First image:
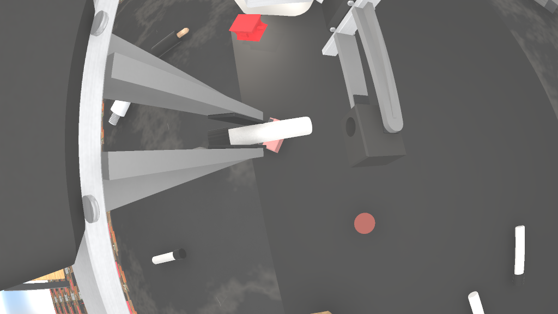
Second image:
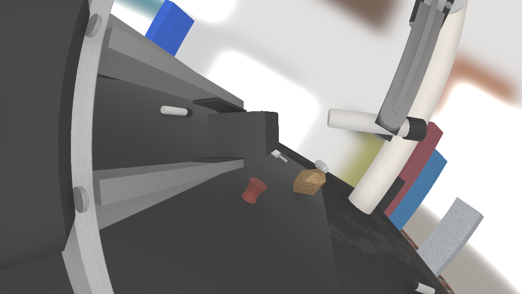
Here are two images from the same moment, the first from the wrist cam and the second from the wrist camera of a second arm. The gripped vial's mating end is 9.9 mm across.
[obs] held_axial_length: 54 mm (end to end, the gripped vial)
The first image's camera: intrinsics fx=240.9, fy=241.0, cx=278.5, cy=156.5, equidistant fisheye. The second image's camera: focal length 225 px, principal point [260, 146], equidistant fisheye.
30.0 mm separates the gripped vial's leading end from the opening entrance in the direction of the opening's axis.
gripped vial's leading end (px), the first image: [309, 125]
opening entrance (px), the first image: [350, 126]
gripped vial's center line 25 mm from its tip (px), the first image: [264, 132]
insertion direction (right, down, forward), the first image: [0.97, -0.04, 0.23]
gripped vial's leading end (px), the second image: [328, 117]
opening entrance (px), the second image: [270, 131]
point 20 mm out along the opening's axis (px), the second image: [309, 131]
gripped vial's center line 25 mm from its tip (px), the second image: [375, 123]
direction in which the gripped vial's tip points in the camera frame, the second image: [-0.98, -0.10, 0.16]
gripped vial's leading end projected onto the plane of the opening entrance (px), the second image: [270, 119]
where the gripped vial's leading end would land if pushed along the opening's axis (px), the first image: [356, 125]
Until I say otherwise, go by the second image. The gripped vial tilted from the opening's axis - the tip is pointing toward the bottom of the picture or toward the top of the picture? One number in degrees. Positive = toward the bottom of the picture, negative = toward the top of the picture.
-6.7
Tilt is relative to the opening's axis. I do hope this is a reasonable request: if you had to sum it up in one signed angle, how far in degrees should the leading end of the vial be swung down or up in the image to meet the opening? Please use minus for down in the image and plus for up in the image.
-6.7°
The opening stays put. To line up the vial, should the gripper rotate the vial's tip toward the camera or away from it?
Rotate the tip 6.4° away from the camera.
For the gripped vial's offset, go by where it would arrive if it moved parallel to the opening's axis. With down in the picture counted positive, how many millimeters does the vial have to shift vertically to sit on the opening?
6.6 mm
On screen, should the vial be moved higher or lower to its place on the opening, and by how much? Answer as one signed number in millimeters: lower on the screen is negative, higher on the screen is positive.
-6.6 mm
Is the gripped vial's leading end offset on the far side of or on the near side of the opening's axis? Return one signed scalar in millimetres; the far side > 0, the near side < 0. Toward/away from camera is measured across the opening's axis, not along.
+1.9
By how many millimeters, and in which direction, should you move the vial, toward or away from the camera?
1.9 mm toward the camera
